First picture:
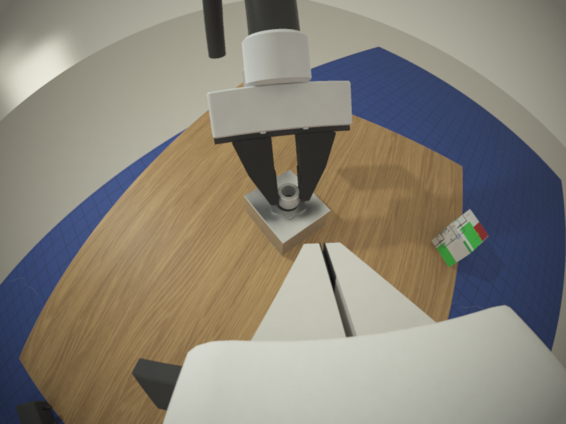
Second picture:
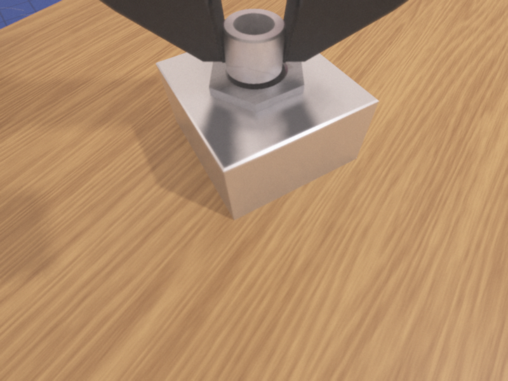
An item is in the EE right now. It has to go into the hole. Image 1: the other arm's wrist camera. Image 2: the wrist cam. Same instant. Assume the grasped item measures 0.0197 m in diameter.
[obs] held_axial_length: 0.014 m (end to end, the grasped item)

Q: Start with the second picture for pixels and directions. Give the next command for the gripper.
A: Swing the item's top 3° to the left, pivoting on its leading end. Shift the item 1 mm to the right. Then push it straight in.
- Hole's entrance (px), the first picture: (287, 201)
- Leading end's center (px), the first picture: (288, 200)
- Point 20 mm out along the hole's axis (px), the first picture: (288, 188)
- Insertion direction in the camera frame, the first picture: [-0.05, 0.52, 0.85]
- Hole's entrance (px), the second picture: (256, 69)
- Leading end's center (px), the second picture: (254, 65)
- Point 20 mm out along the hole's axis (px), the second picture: (254, 8)
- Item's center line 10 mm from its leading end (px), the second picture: (254, 37)
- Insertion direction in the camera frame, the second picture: [0.05, 0.55, 0.83]
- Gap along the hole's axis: 2 mm
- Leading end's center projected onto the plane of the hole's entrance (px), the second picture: (254, 69)
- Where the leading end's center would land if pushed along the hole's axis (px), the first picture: (288, 201)
